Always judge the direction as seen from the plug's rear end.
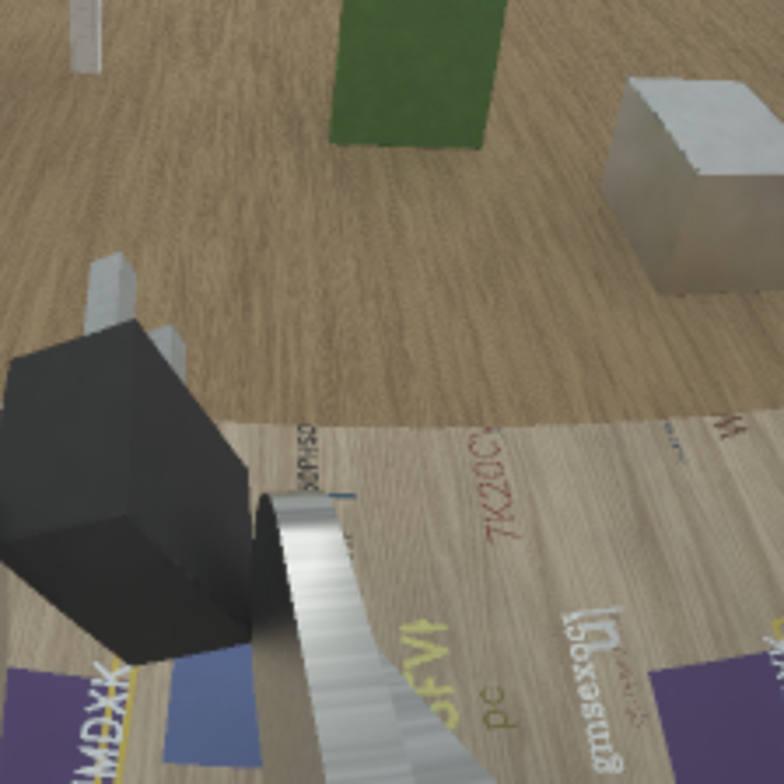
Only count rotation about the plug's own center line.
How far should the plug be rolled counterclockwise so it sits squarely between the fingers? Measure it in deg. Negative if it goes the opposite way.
-28
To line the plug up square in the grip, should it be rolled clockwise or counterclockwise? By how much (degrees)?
28 degrees clockwise
